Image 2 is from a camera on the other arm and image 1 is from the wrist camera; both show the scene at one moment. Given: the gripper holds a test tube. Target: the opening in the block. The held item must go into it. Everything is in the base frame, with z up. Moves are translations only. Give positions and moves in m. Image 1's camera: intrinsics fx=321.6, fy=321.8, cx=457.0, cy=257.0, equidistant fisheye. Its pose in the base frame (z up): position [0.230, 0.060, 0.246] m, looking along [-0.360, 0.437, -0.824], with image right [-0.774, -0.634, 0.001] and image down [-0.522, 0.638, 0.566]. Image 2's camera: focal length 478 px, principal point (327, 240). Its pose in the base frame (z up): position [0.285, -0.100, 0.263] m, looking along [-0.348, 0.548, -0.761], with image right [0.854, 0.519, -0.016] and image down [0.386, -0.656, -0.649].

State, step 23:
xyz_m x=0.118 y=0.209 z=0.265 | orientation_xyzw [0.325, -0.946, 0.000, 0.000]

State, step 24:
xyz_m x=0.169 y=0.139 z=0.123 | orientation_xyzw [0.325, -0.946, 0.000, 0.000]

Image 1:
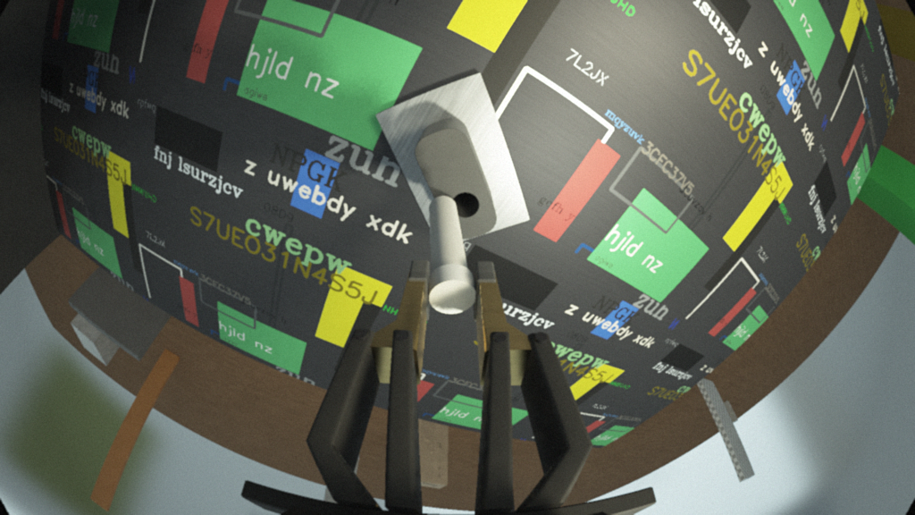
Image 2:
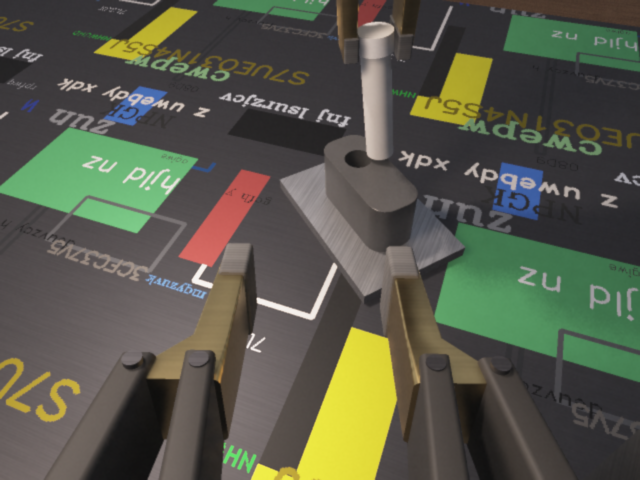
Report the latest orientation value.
[0.325, -0.946, 0.000, 0.000]
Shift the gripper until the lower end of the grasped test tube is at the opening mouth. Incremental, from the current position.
x=-0.012 y=-0.010 z=-0.003
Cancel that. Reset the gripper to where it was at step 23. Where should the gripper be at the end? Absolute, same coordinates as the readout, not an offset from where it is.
x=0.118 y=0.209 z=0.265
